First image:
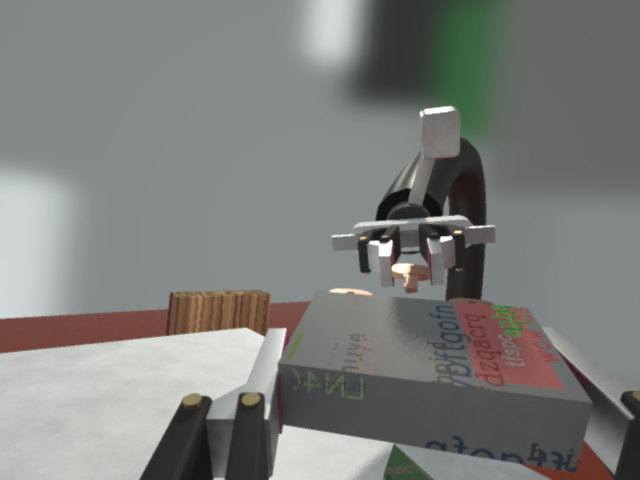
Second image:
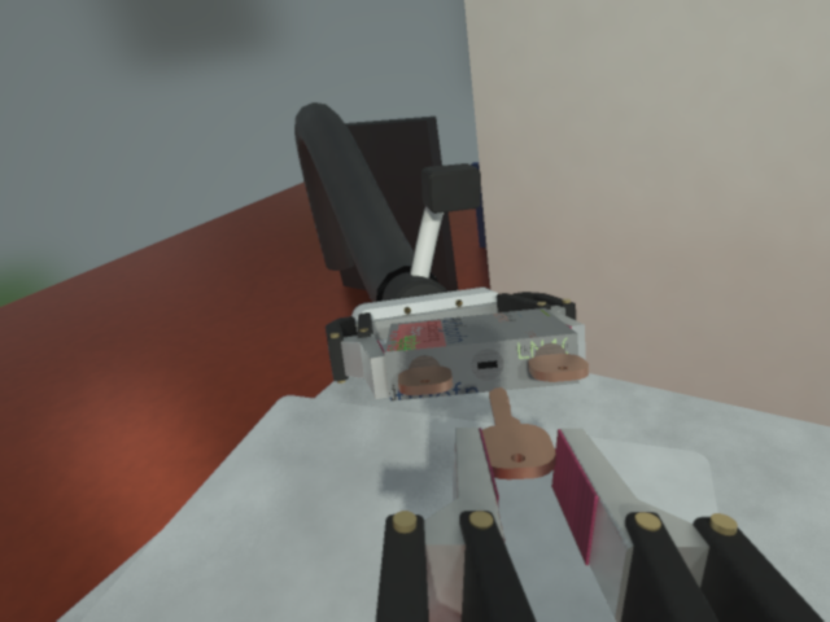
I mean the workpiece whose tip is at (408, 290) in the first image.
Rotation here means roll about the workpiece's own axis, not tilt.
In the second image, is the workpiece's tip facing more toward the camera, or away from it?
away
